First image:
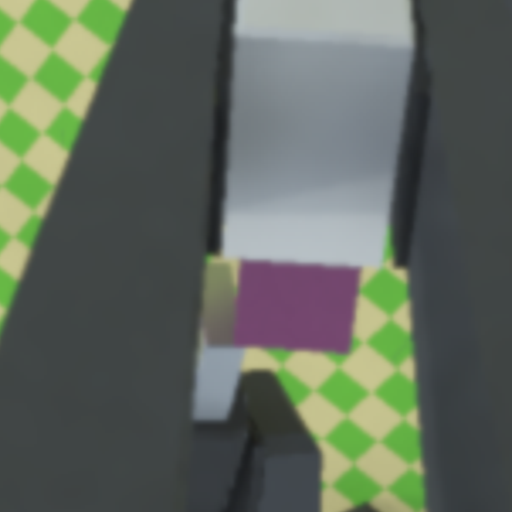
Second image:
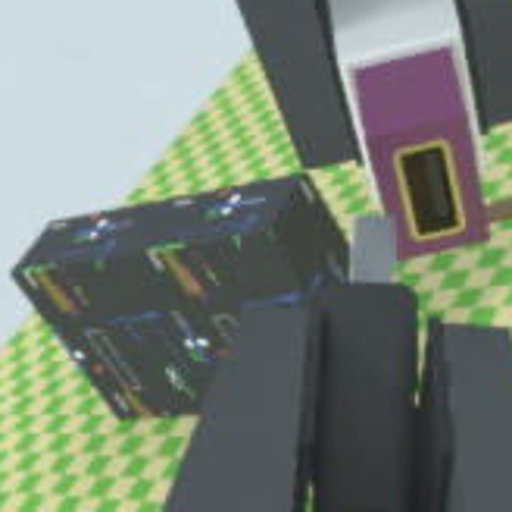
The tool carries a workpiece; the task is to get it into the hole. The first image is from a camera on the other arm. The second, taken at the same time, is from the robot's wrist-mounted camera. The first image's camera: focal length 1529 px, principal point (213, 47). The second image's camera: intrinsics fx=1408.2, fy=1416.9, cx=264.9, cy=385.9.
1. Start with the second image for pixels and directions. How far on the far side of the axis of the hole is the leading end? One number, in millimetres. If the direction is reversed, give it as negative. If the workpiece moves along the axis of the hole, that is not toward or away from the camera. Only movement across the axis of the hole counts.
2.2
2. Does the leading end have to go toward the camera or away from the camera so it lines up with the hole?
Toward
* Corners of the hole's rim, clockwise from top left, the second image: (398, 154), (442, 144), (459, 226), (418, 236)
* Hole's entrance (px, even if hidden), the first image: (293, 280)
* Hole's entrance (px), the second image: (430, 191)
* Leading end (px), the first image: (218, 302)
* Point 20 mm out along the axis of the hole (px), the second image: (455, 315)
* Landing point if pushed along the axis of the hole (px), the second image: (368, 218)
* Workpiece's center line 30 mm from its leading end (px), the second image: (365, 464)
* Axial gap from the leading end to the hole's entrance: 5.9 mm
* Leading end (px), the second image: (374, 253)
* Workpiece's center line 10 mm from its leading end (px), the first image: (202, 365)
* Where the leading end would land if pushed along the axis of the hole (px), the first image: (220, 262)
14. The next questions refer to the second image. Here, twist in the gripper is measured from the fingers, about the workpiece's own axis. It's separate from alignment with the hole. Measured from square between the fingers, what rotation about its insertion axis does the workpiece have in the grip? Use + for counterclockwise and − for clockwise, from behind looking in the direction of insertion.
5°
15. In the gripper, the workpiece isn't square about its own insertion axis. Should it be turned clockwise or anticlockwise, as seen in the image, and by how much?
clockwise, 5°
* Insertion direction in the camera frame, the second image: [-0.05, -0.73, 0.68]
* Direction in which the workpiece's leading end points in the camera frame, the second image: [0.08, -0.75, 0.65]
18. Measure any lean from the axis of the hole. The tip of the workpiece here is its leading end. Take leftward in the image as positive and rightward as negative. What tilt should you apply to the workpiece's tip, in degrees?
8°
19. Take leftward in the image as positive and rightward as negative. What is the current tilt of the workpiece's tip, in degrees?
-8°
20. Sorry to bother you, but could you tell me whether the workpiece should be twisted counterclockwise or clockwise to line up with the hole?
Counterclockwise
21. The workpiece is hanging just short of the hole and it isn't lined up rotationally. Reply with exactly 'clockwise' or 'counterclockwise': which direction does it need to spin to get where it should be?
counterclockwise
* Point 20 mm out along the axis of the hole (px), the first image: (280, 409)
